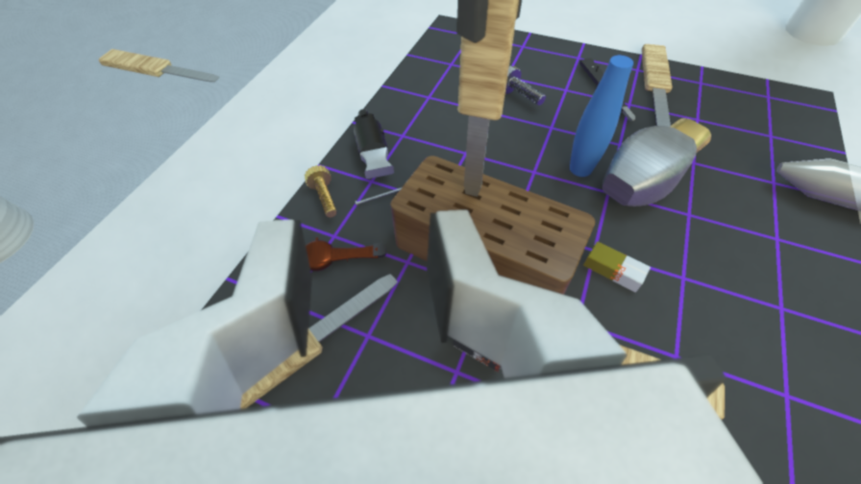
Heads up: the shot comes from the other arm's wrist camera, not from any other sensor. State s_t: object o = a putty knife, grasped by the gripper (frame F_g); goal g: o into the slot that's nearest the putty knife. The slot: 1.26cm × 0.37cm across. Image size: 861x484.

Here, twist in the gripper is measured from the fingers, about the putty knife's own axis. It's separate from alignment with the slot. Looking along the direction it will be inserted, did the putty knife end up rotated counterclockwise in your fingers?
Yes
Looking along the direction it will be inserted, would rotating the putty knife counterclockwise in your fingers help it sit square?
No
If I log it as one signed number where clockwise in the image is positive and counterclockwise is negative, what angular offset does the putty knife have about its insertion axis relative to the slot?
-11°
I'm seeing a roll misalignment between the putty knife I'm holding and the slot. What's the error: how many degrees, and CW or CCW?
11° CCW
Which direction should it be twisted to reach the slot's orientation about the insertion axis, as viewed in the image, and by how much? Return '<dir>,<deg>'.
clockwise,11
